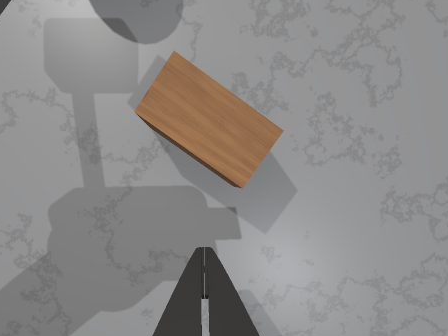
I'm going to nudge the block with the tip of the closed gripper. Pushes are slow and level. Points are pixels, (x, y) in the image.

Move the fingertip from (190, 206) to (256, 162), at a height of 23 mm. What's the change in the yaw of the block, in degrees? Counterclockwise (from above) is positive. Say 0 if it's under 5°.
25
